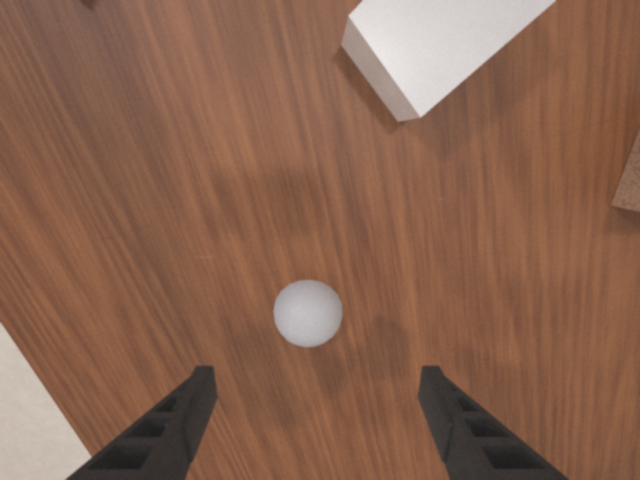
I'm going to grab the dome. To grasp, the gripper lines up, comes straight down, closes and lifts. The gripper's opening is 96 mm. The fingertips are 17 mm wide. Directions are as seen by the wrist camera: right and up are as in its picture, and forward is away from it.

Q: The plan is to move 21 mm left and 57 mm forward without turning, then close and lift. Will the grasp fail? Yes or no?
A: Yes

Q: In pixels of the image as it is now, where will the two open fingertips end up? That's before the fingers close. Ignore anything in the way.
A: (214, 340) and (359, 340)

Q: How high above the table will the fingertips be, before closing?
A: 18 mm

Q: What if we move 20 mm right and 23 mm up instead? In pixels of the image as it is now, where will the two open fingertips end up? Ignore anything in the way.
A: (258, 332) and (461, 332)

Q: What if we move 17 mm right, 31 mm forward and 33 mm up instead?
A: (264, 299) and (430, 299)

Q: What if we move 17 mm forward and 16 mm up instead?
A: (227, 337) and (408, 337)

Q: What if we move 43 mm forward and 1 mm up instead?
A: (240, 346) and (396, 346)

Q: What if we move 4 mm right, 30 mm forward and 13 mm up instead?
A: (241, 334) and (409, 334)

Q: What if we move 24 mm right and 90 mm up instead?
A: (266, 190) and (470, 191)

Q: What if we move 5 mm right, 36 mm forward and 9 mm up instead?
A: (246, 338) and (407, 338)
